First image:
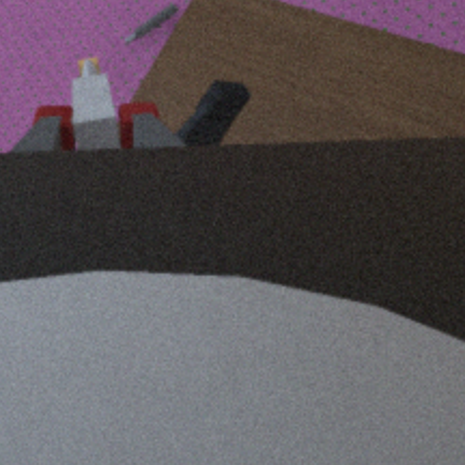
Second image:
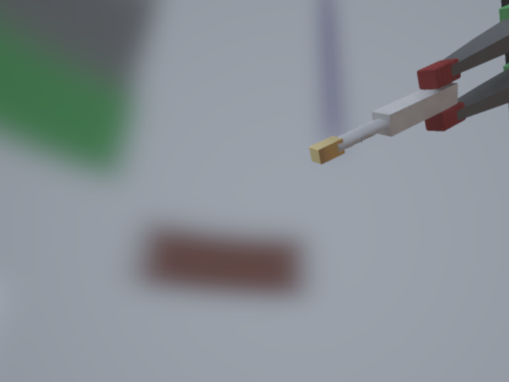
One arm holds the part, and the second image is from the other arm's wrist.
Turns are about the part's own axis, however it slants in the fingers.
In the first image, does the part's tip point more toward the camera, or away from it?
Away
